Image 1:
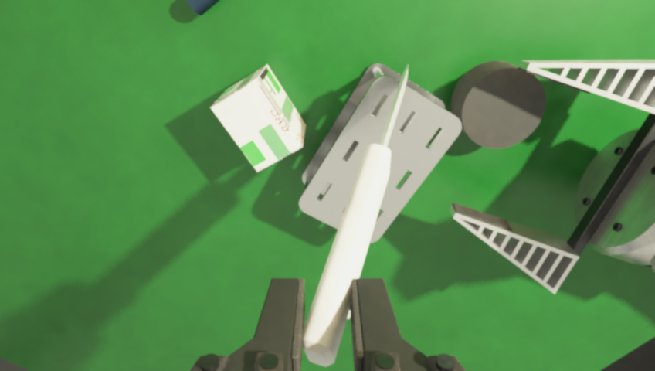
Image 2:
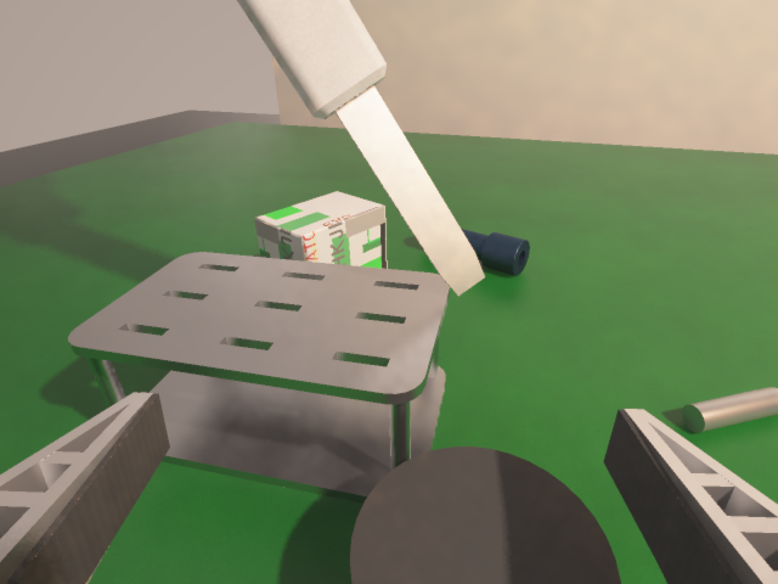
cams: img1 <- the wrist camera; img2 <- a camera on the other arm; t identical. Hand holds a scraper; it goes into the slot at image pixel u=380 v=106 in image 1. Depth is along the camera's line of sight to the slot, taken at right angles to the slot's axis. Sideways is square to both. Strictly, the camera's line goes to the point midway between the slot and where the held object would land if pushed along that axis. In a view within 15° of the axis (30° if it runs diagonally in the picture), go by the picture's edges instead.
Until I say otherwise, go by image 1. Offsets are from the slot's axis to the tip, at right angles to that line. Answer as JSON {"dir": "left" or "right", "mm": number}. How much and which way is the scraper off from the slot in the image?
{"dir": "right", "mm": 20.7}
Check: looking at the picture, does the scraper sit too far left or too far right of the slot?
Too far right
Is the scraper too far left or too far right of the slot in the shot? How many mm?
Right, 20.7 mm
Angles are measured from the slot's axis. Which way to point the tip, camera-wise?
Away from the camera.
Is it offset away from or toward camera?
Toward
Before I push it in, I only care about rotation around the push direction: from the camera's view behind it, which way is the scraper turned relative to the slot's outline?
Counterclockwise
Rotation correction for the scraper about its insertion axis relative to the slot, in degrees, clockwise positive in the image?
+30
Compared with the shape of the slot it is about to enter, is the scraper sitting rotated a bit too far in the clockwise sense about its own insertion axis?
No
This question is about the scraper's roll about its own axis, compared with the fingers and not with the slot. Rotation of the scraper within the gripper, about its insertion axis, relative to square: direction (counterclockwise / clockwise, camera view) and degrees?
counterclockwise, 5°
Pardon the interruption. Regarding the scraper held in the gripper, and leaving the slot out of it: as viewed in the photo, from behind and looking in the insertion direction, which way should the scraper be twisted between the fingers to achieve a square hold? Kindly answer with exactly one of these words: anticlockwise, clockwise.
clockwise
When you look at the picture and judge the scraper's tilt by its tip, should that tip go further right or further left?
The tip should go further left.
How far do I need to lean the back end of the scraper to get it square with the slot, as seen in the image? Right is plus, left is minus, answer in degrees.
31°
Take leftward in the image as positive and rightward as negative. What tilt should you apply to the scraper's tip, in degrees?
31°
